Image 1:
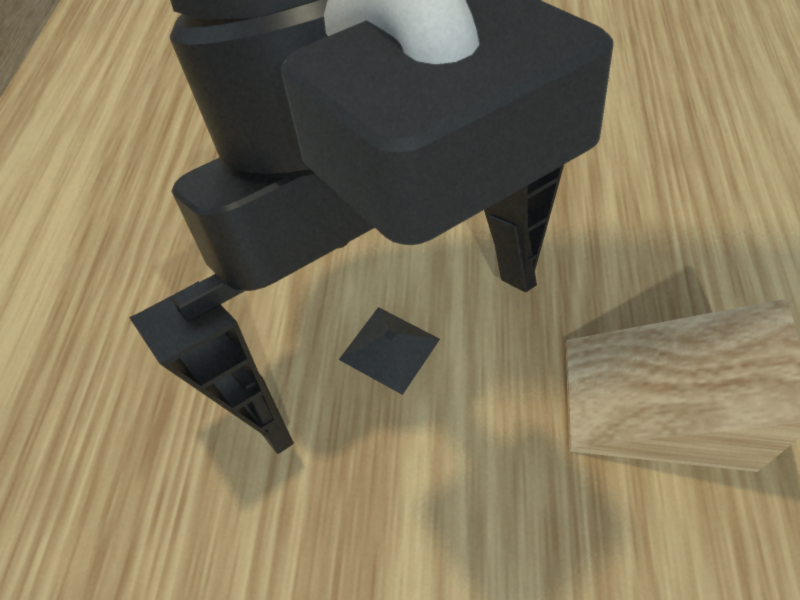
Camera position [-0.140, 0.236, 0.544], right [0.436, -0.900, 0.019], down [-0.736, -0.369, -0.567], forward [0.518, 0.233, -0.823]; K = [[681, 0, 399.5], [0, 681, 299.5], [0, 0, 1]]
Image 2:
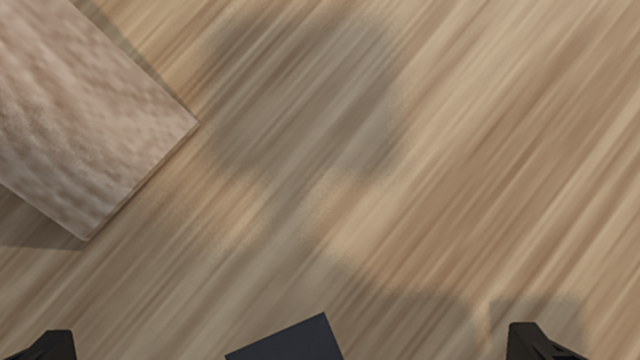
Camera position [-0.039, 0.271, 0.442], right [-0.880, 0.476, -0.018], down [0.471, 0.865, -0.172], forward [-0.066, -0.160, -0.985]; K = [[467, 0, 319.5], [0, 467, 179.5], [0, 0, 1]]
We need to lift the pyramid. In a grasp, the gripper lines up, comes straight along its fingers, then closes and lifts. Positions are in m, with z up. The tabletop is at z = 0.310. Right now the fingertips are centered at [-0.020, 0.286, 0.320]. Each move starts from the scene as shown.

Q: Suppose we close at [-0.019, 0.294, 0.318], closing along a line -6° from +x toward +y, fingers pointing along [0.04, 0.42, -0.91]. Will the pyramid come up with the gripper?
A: No

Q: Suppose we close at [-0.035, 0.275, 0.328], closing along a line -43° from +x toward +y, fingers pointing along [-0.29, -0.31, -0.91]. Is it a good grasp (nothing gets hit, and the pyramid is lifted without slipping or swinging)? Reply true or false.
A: false

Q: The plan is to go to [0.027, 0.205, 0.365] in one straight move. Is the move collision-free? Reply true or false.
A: true

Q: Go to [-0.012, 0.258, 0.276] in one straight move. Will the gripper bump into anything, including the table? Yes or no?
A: Yes

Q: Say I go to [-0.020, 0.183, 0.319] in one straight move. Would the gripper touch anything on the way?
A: Yes
